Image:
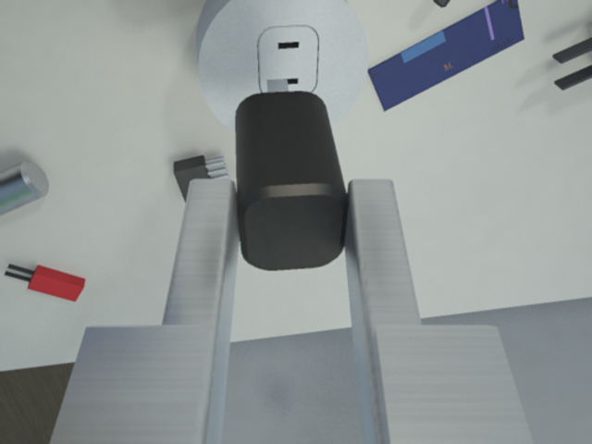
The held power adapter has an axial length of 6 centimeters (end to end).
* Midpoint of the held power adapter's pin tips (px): (277, 98)
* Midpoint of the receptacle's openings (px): (288, 63)
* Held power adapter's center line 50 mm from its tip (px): (290, 206)
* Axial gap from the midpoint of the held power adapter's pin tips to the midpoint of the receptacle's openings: 14.4 mm
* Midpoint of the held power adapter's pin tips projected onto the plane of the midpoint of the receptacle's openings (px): (270, 78)

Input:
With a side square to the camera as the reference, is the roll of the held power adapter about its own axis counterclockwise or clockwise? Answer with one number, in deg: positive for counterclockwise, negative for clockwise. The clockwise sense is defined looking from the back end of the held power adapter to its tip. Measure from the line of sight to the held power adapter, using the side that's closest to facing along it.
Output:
-5

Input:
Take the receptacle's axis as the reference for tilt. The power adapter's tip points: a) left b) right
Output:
b

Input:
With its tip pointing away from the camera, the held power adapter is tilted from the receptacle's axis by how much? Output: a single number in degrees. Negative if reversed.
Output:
-4

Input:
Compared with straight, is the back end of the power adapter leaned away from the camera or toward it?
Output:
Away from the camera

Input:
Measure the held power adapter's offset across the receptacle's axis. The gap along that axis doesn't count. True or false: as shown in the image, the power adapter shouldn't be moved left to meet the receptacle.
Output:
True

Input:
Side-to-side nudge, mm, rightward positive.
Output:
7.3 mm

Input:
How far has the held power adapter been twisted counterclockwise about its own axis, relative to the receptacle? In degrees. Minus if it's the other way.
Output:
1

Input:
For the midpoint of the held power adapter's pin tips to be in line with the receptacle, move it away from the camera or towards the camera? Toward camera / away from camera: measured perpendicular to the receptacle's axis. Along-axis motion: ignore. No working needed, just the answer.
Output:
Towards

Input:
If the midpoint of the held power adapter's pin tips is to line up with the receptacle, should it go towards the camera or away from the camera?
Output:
Towards
